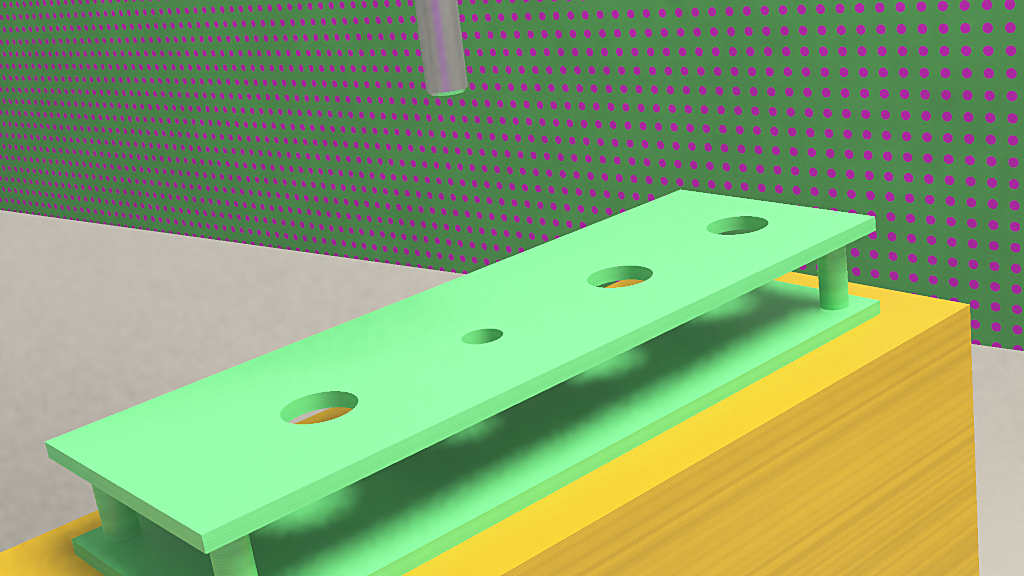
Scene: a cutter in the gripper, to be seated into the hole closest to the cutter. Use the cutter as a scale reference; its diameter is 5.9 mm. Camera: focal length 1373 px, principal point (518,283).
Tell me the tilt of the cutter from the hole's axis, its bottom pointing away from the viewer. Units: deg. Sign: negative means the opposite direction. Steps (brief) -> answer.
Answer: If it were straight, the cutter would be seen about 80° from end-on
It's seen about 81° from end-on
Its rear end leans 81 - 80 = 1° away from the viewer, so its bottom points toward the viewer
Final answer: -1
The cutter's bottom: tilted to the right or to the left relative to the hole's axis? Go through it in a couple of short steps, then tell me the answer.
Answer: Bottom at (447,92)
10 mm back along its center line: (438,22)
If it were straight, that would be at (436,22)
The difference has a component of 1.9 px to the right
At about 7.13 px/mm, that's 1.9 / 7.13 = 0.3 mm
Its rear end leans asin(0.3 / 10) = 2° that way, so its bottom points to the left
Final answer: Left
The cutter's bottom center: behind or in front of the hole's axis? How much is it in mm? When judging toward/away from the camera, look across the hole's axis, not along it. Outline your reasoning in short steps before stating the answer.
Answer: Bottom at (447,92), hole at (482,336)
Gap along the axis ≈ 36.8 mm
Pushed straight in, it lands at (484,332)
Its miss has a component of 3.1 px away from the viewer
Scale that way ≈ 2.3 px/mm
Offset = 3.1 / 2.3 = 1.3 mm
Final answer: 1.3 mm behind
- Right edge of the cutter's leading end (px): (464,90)
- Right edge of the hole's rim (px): (503,333)
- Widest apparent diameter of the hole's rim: 42 px
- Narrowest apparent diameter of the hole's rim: 15 px
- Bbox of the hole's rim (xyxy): [461, 328, 503, 344]
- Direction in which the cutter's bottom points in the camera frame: [0.11, 0.95, 0.29]
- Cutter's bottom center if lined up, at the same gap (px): (444,95)
